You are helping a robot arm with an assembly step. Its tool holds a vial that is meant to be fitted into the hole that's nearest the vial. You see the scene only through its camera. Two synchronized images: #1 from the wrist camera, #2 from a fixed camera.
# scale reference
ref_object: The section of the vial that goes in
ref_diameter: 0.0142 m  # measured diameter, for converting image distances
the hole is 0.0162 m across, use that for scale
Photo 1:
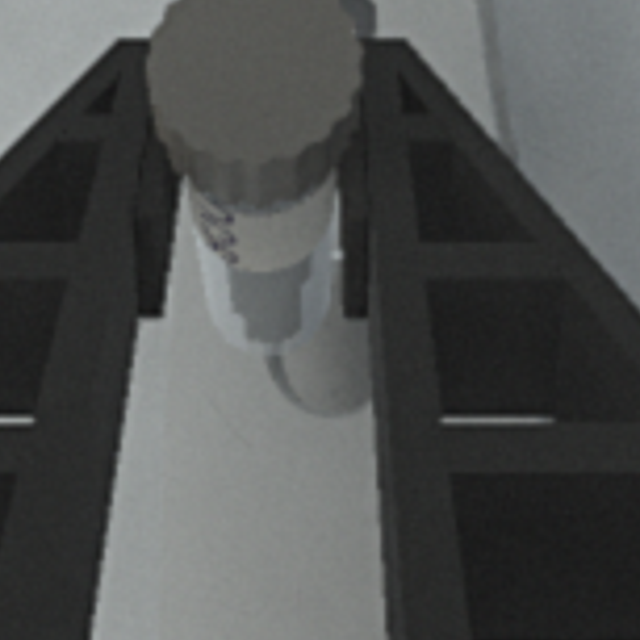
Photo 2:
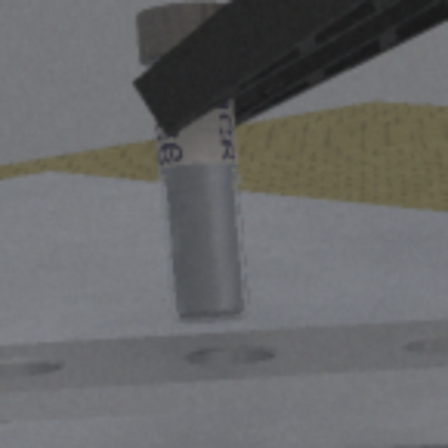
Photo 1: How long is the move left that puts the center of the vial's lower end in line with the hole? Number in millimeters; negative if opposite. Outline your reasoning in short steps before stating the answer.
Tip at [268, 290], hole at [335, 331]
Gap along the axis ≈ 7.8 mm
Pushed straight in, it lands at [287, 309]
Its miss has a component of 47.6 px left
Scale that way ≈ 8.22 px/mm
Offset = 47.6 / 8.22 = 5.8 mm
=> -5.8
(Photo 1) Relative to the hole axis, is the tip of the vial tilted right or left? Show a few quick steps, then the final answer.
Tip at [268, 290]
50 mm back along its center line: [256, 86]
If it were straight, that would be at [98, 116]
The difference has a component of 149.5 px right
At about 11.15 px/mm, that's 149.5 / 11.15 = 13.4 mm
Its tail end leans asin(13.4 / 50) = 16° that way, so its tip points left
=> left
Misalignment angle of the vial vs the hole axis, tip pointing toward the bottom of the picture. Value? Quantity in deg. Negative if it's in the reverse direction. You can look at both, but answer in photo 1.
2
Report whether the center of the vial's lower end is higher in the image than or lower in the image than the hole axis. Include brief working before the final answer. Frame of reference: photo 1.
Tip at [268, 290], hole at [335, 331]
Gap along the axis ≈ 7.8 mm
Pushed straight in, it lands at [287, 309]
Its miss has a component of 25.6 px toward the top of the picture
Scale that way ≈ 9.32 px/mm
Offset = 25.6 / 9.32 = 2.7 mm
=> higher
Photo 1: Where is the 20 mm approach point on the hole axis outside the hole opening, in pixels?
[287, 279]
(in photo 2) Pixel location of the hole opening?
[231, 355]
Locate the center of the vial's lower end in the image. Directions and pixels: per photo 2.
[211, 320]
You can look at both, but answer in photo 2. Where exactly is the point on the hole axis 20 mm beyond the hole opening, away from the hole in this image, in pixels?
[224, 246]
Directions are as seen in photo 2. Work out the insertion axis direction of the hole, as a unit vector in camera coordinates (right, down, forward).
[0.05, 0.96, 0.28]
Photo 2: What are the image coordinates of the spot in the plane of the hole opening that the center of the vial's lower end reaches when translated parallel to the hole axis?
[214, 362]
